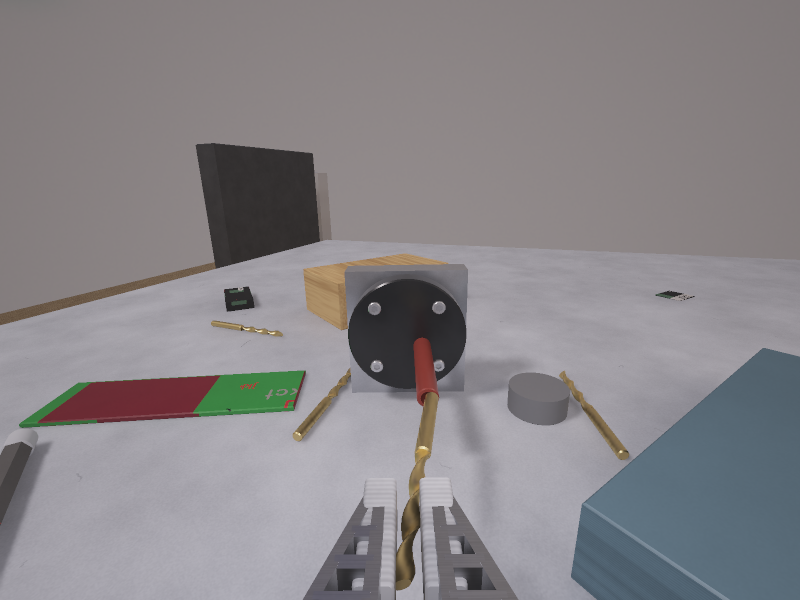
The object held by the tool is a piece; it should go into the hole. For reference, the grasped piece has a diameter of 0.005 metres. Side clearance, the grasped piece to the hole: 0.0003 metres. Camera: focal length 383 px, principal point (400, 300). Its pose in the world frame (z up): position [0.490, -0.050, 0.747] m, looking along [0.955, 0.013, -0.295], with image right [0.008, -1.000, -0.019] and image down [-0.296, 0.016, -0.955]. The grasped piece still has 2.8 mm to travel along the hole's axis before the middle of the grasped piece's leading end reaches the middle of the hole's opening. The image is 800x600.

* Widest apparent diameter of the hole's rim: 15 px
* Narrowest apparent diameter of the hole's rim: 13 px

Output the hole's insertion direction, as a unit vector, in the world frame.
[1.00, 0.00, 0.00]
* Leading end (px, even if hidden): (431, 397)

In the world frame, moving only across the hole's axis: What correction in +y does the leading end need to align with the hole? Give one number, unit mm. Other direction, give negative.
1

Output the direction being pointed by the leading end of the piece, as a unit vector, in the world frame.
[0.99, -0.16, 0.00]
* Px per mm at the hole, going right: 2.6
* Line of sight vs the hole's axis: 31.8°
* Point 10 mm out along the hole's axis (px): (429, 413)
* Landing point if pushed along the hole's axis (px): (431, 393)
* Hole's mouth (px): (428, 398)

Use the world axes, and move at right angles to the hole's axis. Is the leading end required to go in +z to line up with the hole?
No
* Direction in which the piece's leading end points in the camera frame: [0.16, -0.29, 0.94]
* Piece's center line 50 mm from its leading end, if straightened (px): (446, 504)

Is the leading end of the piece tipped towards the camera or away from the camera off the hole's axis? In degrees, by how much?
Away, 1.2°
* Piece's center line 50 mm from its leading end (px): (414, 502)

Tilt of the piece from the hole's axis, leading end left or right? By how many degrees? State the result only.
Right, 8.9°

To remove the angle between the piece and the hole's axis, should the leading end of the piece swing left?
Yes

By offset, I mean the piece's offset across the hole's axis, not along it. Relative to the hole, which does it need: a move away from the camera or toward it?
away
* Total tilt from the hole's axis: 9.0°
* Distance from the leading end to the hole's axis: 2 mm
